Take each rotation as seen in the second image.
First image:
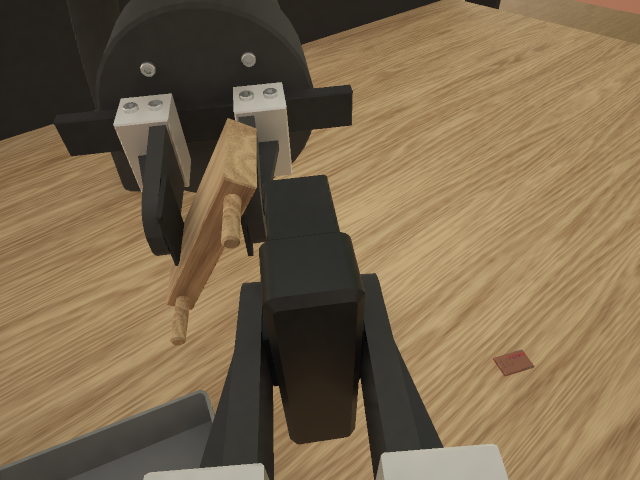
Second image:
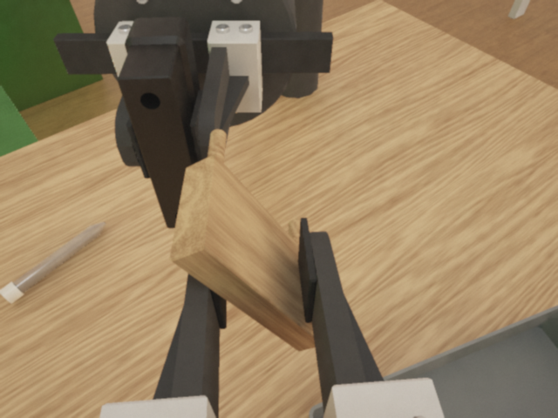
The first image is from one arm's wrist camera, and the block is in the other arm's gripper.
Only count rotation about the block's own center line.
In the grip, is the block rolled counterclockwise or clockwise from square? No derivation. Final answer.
Counterclockwise
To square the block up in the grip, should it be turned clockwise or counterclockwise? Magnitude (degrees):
29° clockwise
